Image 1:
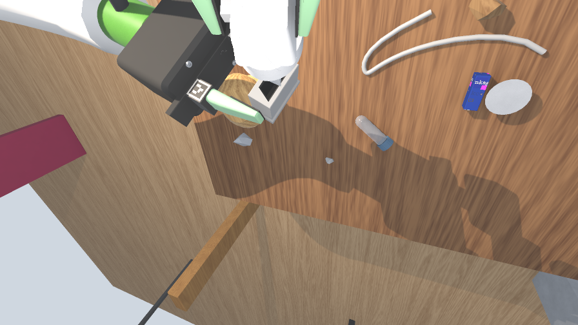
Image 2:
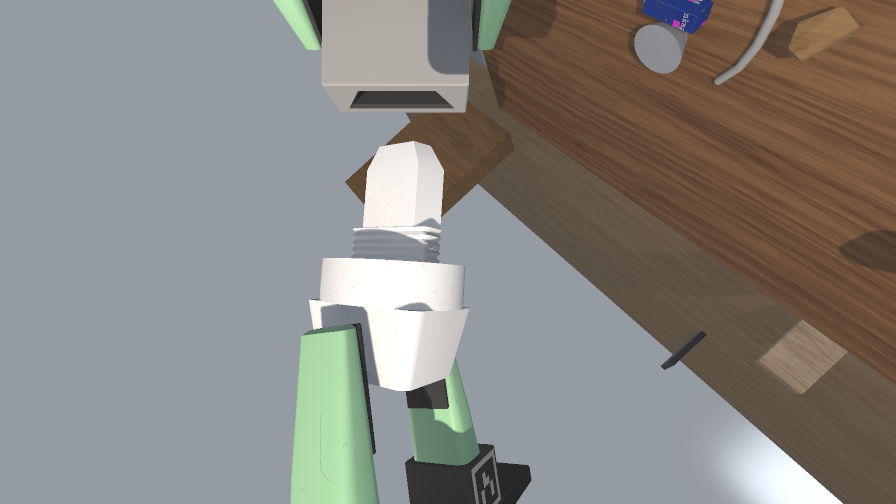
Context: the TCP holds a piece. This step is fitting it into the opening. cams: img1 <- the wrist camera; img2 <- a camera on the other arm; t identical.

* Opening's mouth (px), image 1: (273, 79)
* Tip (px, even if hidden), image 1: (276, 72)
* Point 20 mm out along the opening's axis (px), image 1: (271, 64)
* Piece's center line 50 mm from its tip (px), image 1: (264, 19)
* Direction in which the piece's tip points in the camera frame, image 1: [0.06, 0.11, 0.99]
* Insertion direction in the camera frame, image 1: [-0.01, 0.14, 0.99]
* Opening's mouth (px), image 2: (399, 100)
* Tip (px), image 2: (401, 146)
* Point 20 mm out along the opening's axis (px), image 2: (399, 171)
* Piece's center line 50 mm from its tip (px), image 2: (389, 323)
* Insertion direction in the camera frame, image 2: [0.00, -1.00, 0.03]
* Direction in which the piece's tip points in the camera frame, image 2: [0.06, -1.00, 0.08]
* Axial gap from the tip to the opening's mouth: 12 mm
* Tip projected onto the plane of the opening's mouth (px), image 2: (401, 104)
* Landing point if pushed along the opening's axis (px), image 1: (277, 81)
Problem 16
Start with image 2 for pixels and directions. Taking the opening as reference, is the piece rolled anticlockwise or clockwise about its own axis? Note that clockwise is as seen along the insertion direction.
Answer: Anticlockwise
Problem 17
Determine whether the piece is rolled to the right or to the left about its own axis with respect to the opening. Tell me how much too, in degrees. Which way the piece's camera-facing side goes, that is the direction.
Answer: Left, 30.7 degrees
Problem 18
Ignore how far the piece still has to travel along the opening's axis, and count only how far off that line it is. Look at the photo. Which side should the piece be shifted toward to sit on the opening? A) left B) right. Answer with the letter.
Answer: A
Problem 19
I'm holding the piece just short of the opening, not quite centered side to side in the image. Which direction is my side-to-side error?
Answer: Rightward.
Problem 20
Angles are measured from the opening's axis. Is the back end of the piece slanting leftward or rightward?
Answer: It slants leftward.
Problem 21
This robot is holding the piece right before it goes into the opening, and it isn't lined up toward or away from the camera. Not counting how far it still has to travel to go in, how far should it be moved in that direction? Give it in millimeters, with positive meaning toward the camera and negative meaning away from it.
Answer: +3 mm
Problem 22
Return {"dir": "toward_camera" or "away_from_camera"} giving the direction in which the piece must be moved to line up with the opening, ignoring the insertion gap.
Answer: {"dir": "toward_camera"}
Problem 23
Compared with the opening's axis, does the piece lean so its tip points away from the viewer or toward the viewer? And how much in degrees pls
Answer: Away, 1.9 degrees
